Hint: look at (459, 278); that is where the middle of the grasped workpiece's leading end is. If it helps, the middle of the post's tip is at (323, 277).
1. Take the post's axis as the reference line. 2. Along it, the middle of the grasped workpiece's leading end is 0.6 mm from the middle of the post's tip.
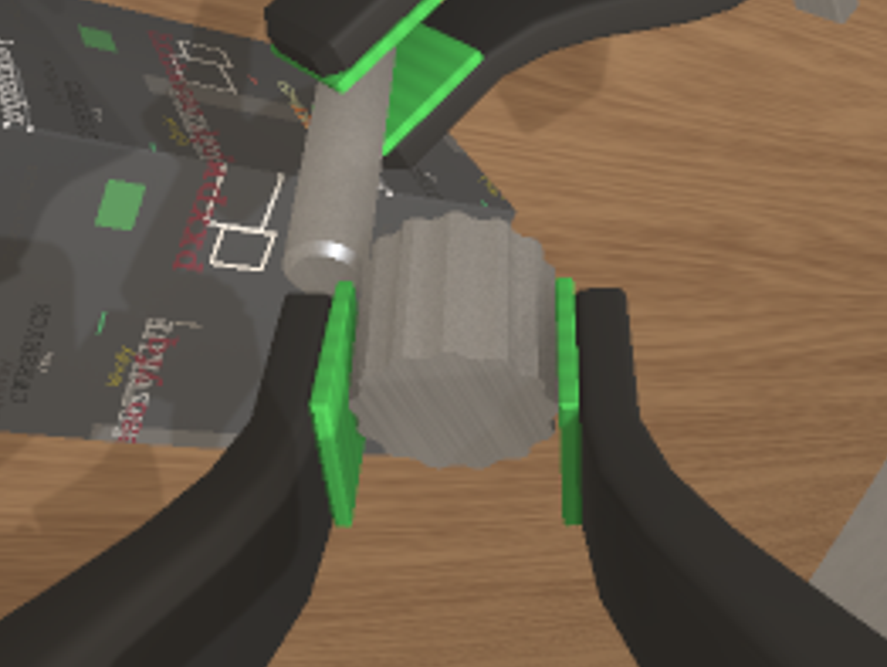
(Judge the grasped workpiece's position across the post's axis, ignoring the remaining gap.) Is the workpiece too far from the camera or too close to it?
Too close to the camera, by 2.8 mm.

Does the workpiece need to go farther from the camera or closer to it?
Farther from the camera, by 2.8 mm.
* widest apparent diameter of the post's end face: 66 px
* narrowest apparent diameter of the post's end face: 42 px
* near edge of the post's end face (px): (324, 255)
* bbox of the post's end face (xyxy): [290, 255, 356, 298]
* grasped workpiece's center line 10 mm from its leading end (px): (455, 362)
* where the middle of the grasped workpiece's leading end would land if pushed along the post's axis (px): (459, 273)
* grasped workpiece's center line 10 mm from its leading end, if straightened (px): (455, 362)
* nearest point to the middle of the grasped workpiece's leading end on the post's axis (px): (323, 282)
